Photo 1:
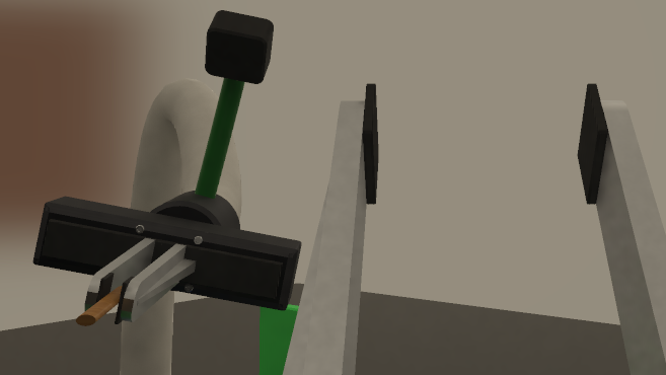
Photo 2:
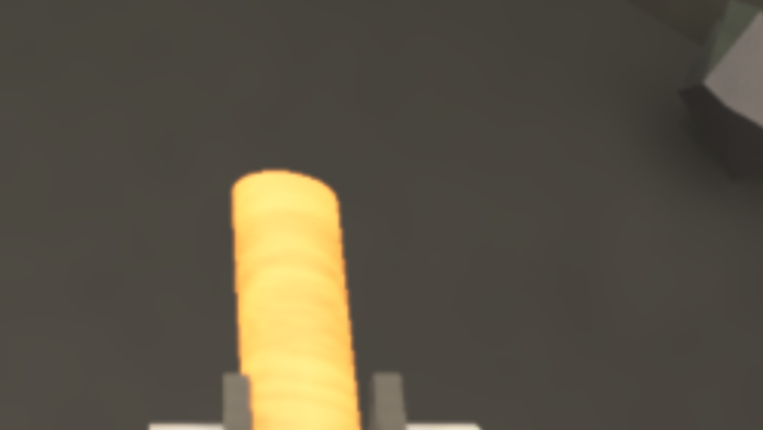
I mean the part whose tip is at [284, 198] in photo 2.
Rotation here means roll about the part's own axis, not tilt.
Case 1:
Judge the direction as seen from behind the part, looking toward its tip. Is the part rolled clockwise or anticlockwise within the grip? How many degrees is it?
Clockwise, 11°

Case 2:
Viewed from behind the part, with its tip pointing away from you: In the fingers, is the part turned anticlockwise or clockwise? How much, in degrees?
Clockwise, 11°

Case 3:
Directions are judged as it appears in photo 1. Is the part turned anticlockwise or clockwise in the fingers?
Anticlockwise

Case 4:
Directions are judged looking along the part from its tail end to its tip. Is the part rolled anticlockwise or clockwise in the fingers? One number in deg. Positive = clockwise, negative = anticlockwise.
+11
